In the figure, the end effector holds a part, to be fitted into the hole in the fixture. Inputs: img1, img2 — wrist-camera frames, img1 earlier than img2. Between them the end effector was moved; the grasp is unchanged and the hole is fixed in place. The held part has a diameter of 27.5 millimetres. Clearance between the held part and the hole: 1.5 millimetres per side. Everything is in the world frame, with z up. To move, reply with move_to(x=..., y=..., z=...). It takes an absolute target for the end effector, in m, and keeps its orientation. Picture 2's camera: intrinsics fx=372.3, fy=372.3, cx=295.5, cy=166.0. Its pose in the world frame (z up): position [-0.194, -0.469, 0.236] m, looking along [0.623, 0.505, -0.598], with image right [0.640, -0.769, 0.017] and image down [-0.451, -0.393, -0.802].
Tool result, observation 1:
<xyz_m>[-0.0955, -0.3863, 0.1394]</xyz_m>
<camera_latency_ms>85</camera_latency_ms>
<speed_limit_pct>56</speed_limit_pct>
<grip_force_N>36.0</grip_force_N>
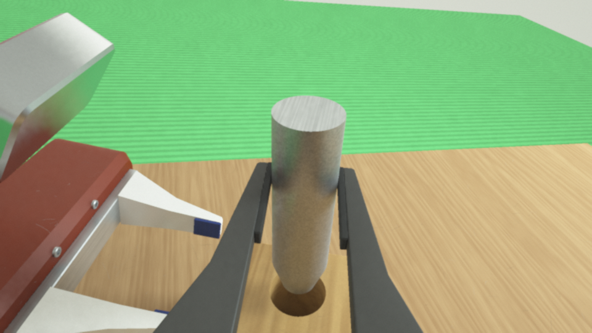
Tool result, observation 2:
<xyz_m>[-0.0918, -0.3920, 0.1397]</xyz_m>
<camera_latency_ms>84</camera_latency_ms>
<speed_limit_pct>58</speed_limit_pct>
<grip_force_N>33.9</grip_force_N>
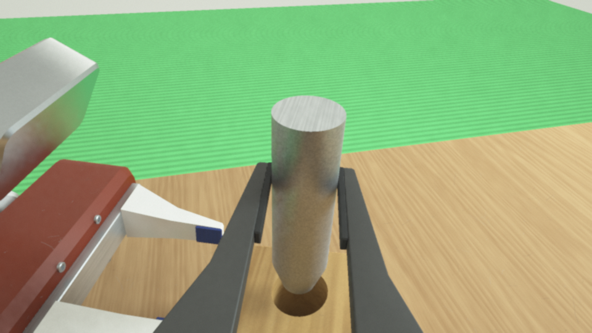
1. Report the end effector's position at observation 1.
[-0.0955, -0.3863, 0.1394]
